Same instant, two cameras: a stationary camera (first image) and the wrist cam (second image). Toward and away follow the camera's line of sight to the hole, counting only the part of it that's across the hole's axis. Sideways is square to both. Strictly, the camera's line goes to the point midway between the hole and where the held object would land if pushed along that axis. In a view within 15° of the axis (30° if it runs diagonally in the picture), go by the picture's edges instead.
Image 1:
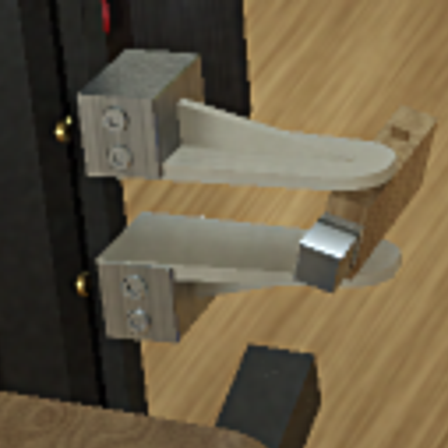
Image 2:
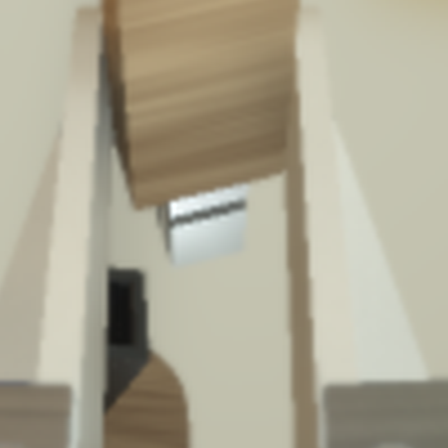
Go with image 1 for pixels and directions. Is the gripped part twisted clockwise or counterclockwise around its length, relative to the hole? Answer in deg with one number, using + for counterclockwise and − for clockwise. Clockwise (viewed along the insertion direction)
+12
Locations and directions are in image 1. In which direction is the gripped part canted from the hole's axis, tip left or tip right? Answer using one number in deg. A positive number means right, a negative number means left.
-8
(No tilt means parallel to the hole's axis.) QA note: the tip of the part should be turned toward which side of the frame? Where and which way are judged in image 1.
Right
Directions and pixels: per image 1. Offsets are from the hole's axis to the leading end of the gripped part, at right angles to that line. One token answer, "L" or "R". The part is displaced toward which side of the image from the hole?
L
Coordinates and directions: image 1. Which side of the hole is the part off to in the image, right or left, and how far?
Left, 2.0 mm
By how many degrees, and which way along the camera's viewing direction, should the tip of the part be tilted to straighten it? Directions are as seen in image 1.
19° away from the camera
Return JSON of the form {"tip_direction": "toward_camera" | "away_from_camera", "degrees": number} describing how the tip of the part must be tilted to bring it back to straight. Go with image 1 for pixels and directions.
{"tip_direction": "away_from_camera", "degrees": 19}
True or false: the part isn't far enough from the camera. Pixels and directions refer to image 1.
True
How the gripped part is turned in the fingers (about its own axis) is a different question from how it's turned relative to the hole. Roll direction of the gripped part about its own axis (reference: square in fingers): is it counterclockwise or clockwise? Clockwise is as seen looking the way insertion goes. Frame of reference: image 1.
Counterclockwise
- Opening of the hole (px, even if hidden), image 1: (285, 373)
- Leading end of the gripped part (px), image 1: (316, 268)
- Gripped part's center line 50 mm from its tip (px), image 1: (386, 178)
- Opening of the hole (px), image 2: (99, 310)
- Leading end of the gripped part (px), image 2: (198, 230)
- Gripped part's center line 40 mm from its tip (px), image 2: (198, 28)
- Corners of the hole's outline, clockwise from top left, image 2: (65, 276), (130, 283), (133, 344), (66, 338)
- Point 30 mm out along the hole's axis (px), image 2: (172, 203)
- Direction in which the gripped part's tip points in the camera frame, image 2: [0.01, 0.67, 0.75]
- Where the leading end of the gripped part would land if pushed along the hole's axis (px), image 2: (135, 314)
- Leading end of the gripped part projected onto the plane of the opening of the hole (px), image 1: (281, 354)
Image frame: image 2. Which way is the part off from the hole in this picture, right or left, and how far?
Right, 4.4 mm
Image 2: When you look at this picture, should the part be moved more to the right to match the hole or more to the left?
left
